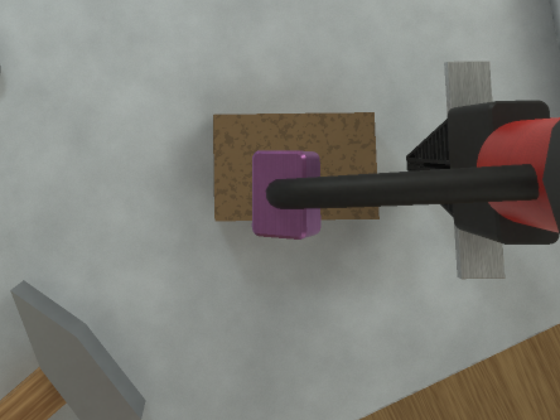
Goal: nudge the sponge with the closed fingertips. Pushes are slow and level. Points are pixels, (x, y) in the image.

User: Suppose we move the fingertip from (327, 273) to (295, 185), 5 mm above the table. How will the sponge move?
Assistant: It slides along with almost no turn.
